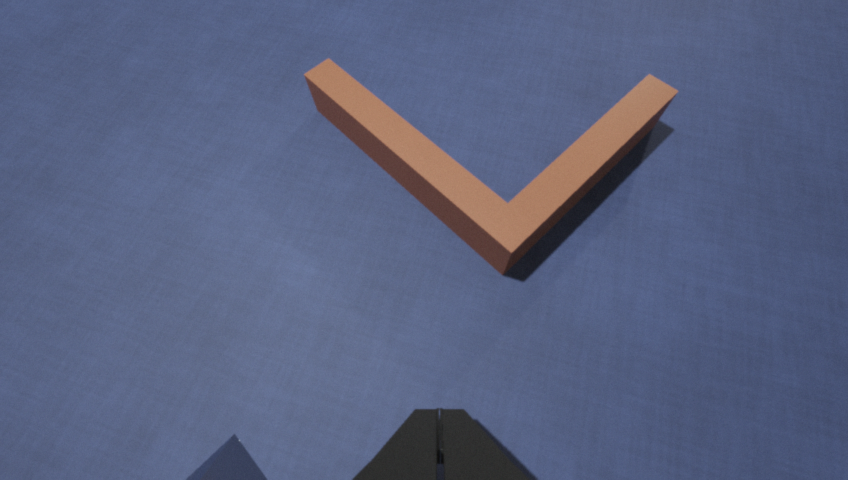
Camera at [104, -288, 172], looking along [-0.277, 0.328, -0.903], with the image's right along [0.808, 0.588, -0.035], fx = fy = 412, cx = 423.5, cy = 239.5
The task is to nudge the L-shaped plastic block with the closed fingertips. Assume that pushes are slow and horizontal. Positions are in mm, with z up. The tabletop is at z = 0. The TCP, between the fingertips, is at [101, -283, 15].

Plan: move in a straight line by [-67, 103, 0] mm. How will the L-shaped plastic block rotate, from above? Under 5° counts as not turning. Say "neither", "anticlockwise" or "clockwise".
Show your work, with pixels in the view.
The push goes from [439, 413] to [449, 136].
In the view, it goes mostly up.
The center of mass is at [485, 160].
The push's line passes left of the center of mass.
Pushing up, left of the center of mass, turns it clockwise.
Answer: clockwise

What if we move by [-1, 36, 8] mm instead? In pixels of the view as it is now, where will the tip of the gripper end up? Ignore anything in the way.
[494, 323]
